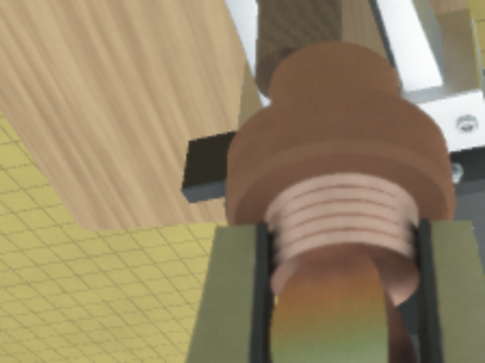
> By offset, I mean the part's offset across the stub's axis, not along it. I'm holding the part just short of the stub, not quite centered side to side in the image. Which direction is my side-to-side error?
Rightward.
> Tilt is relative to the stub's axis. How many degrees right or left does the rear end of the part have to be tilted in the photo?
2° left.
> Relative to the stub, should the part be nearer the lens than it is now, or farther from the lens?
Farther
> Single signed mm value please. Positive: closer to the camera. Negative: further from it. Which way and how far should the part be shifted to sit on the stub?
-1.3
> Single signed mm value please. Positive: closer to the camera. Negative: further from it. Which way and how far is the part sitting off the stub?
1.3
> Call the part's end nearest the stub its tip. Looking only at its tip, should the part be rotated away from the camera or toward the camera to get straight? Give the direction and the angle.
Toward the camera, 3°
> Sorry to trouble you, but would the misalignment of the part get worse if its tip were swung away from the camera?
Yes
